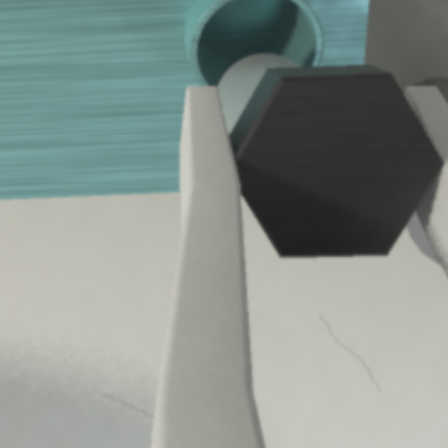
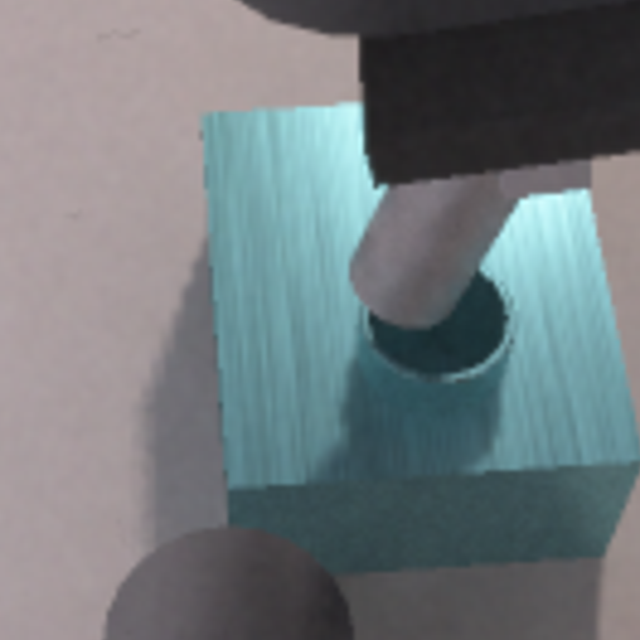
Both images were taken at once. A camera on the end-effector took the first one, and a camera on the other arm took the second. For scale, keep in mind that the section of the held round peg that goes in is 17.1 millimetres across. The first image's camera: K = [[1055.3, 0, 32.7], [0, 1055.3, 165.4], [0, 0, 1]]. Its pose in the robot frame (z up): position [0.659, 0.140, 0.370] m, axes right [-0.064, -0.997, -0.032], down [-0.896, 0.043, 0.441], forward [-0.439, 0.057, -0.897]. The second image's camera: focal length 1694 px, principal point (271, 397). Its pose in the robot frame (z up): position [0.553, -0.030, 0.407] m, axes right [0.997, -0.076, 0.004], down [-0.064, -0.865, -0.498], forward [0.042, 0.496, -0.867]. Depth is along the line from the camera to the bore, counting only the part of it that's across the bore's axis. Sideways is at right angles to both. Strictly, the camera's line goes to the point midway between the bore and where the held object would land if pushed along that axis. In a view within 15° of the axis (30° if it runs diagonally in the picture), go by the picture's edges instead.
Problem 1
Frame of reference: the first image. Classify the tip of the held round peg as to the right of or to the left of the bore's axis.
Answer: Left
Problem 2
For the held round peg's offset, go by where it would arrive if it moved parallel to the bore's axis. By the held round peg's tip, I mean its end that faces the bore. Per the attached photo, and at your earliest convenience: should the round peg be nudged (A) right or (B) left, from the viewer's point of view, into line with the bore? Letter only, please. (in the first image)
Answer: A
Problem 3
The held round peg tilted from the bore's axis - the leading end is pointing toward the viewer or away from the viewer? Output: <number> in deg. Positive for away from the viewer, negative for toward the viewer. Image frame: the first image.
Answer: 14
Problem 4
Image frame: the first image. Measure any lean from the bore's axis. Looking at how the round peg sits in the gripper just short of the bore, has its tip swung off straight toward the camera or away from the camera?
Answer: Its tip has swung 14° away from the camera.
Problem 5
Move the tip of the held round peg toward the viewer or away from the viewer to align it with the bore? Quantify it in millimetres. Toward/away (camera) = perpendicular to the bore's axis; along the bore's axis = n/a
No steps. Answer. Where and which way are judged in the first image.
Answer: Toward, 5.5 mm
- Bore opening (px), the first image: (256, 50)
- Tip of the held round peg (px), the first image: (263, 101)
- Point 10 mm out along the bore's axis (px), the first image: (265, 69)
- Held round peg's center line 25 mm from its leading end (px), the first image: (287, 124)
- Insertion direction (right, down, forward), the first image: [0.03, -0.44, 0.90]
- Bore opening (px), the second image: (437, 315)
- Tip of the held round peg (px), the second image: (403, 280)
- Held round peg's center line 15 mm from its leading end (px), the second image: (437, 219)
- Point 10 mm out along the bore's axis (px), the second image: (443, 278)
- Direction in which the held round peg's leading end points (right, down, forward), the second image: [-0.26, 0.51, 0.82]
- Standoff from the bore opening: 10.1 mm
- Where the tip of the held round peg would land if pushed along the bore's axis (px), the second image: (398, 316)
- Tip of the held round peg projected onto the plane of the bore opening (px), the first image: (254, 80)
